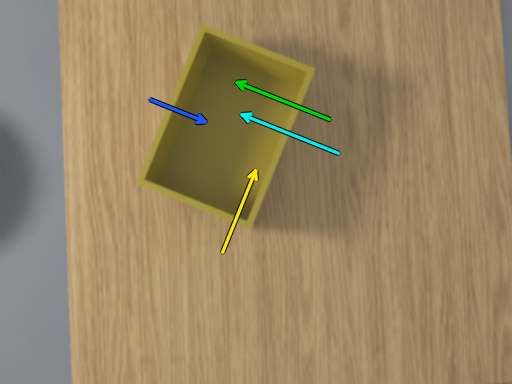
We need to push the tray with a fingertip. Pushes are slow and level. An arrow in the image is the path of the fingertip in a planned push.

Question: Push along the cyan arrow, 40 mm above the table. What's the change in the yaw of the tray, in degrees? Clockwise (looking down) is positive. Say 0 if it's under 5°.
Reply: -14
